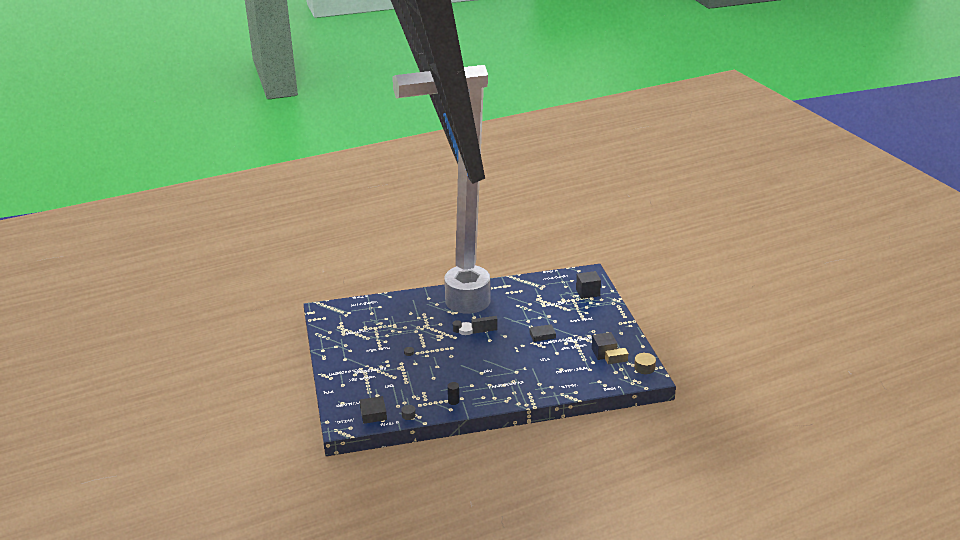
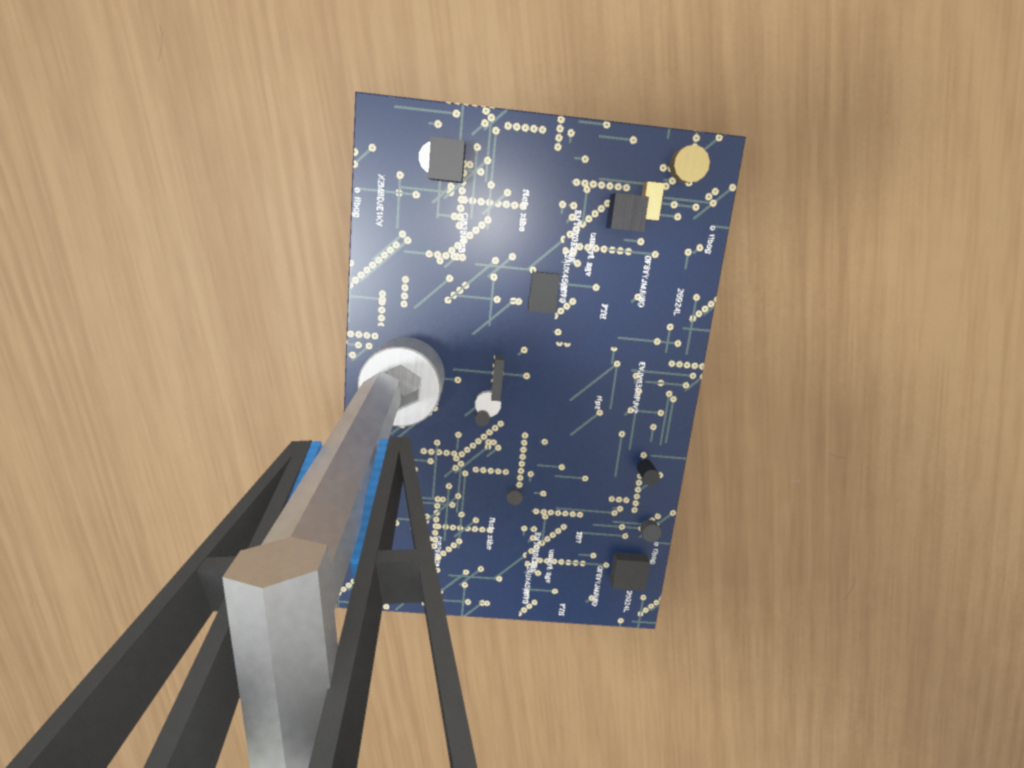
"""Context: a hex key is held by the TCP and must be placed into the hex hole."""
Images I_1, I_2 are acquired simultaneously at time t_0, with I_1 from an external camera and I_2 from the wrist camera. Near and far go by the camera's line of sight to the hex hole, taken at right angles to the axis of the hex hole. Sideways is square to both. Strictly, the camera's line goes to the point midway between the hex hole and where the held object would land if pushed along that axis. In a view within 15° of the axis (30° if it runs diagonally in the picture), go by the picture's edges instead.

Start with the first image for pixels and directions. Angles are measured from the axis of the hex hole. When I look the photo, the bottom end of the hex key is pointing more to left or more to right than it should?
left
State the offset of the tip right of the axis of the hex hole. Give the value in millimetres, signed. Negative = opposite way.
-0.5
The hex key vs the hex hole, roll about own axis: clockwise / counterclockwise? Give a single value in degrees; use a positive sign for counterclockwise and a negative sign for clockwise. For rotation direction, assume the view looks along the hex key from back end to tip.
7
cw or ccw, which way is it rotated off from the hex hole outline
ccw
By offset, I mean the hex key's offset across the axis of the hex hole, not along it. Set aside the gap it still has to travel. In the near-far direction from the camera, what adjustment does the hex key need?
Move it nearer the camera.
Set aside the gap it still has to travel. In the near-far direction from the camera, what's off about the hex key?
It's too far from the camera.
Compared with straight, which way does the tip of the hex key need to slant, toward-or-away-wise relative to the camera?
Toward the camera
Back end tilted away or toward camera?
toward
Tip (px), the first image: (465, 264)
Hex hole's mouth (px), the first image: (467, 276)
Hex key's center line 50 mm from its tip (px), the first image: (469, 149)
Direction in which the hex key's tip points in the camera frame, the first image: [-0.04, 0.82, 0.57]
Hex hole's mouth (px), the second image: (399, 387)
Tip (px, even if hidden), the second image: (382, 390)
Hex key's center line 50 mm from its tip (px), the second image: (340, 482)
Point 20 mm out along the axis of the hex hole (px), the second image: (384, 417)
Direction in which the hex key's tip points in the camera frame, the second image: [-0.09, -0.22, 0.97]
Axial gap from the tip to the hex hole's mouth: 3.5 mm
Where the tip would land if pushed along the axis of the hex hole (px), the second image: (385, 386)
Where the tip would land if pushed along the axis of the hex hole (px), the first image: (465, 272)
